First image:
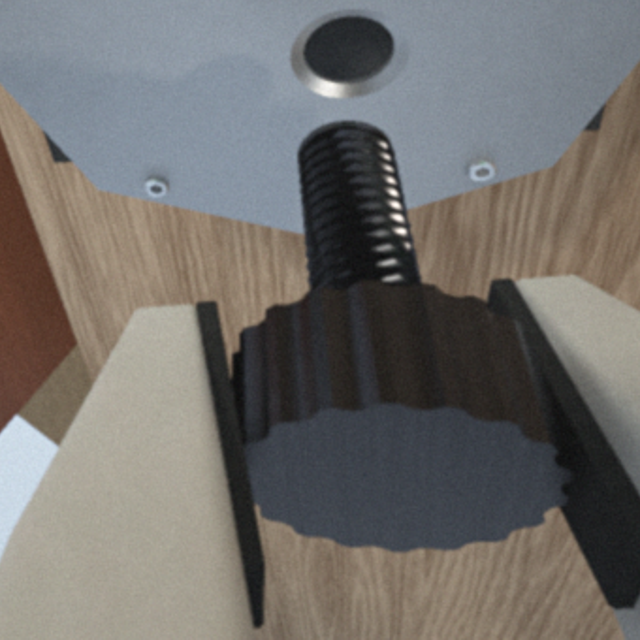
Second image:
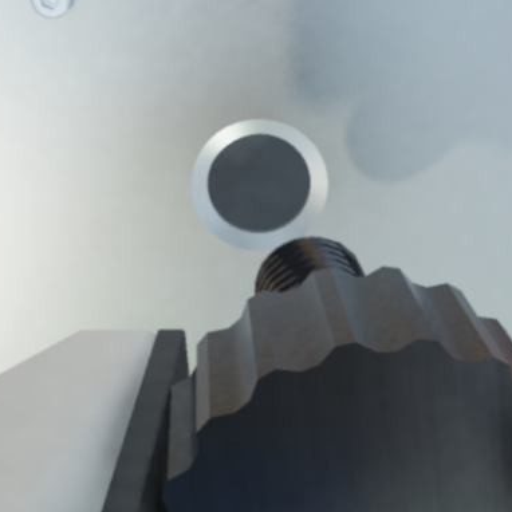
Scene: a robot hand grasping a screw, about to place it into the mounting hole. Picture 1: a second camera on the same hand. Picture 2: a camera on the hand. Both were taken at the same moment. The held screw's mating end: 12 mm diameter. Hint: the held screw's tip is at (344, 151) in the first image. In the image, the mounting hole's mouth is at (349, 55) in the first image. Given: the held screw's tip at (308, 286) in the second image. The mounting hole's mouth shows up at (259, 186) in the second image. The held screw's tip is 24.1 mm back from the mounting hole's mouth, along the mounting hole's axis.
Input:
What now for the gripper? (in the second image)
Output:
Shift the screw 3 mm to the left and 4 mm toward the viewer. Then guide it straight in.
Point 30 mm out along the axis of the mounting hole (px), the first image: (376, 207)
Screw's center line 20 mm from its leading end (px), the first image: (364, 282)
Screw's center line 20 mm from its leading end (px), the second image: (334, 376)
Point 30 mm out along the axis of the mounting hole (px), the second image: (279, 276)
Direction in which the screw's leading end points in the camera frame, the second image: [-0.15, -0.37, 0.92]
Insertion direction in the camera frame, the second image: [-0.15, -0.37, 0.92]
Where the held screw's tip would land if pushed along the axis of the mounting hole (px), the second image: (288, 213)
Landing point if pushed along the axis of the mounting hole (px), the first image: (327, 35)
